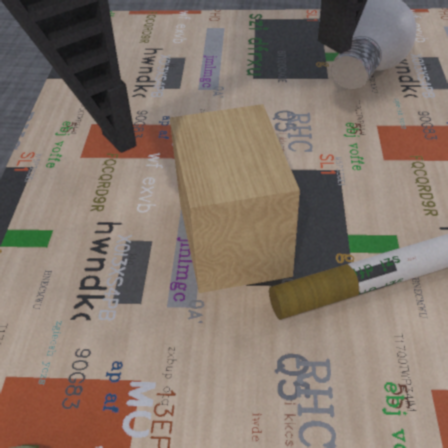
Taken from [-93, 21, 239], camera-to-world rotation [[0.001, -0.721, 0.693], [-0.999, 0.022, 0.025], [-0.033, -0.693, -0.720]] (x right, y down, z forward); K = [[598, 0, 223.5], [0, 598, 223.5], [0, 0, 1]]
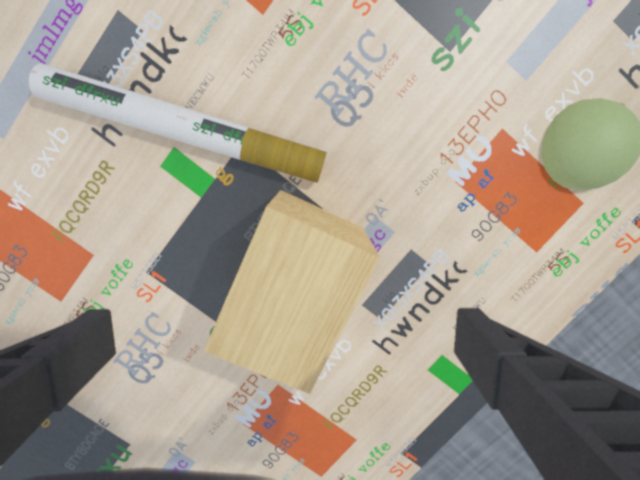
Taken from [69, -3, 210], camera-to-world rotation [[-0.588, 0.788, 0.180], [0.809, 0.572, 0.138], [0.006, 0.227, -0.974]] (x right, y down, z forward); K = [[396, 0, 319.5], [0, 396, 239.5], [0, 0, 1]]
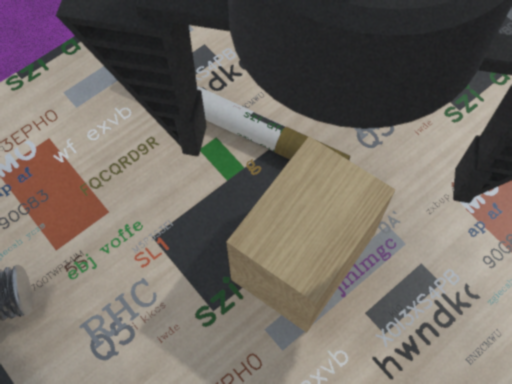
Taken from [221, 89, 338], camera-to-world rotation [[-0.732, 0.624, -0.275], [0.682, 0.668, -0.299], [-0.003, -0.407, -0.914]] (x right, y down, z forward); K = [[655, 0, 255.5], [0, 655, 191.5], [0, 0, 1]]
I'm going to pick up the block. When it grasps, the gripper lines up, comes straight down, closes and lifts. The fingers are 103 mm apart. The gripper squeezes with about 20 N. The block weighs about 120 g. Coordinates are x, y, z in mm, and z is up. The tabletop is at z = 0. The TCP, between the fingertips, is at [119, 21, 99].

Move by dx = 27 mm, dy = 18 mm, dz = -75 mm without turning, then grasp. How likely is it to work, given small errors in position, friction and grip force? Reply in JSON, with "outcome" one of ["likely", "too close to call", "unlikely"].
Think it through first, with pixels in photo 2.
Open fingertips: [193, 324] and [397, 323]
Their height above the table: 24 mm
Way in: clear.
The fingers overlap it by 36 mm from their tips.
Width at the pads: 52 mm
Once gripped, the pads press on it about 10° from head-on.
Weight: about 120 g
Center of mass: [293, 281], 27 mm horizontally from the middle of where it's gripped
The pads can hold that.
Answer: {"outcome": "likely"}

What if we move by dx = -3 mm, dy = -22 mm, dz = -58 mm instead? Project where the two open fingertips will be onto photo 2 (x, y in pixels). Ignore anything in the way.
[139, 239] and [375, 238]

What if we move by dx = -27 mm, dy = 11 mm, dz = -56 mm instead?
[232, 240] and [470, 239]

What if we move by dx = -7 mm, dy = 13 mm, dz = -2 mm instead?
[165, 333] and [496, 332]

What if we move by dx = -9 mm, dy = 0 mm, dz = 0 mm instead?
[129, 310] and [473, 309]
